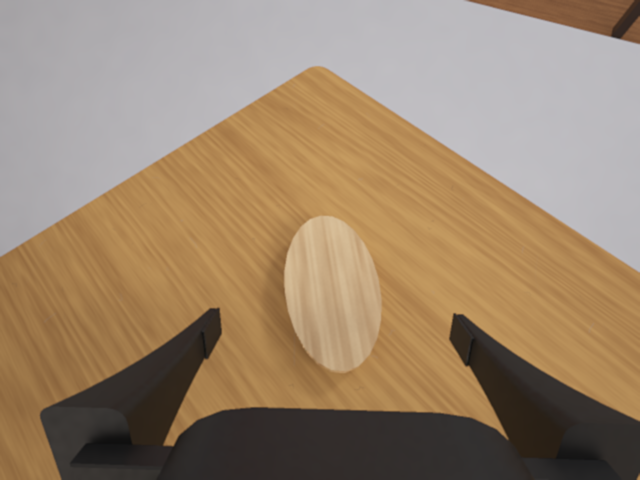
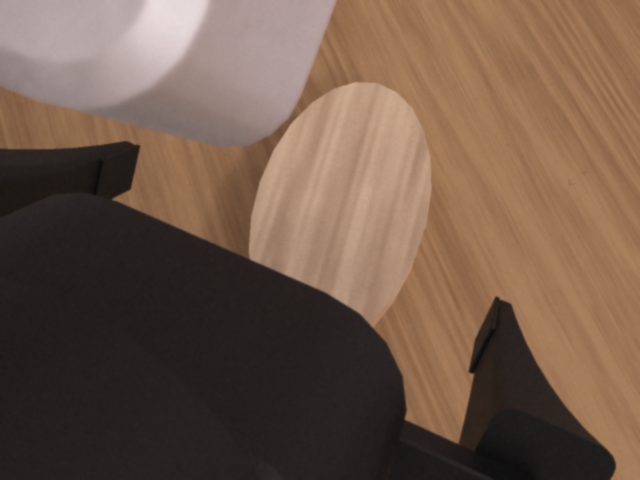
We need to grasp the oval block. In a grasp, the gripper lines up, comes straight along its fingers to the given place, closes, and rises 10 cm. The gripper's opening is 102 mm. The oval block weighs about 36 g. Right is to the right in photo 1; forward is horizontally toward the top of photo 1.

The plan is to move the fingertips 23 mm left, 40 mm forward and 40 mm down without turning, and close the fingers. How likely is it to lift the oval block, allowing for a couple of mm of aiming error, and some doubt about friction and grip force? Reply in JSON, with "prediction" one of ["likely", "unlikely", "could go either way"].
{"prediction": "could go either way"}

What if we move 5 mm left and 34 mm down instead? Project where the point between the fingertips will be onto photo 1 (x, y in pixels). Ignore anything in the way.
(323, 336)

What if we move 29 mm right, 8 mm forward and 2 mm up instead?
(400, 303)
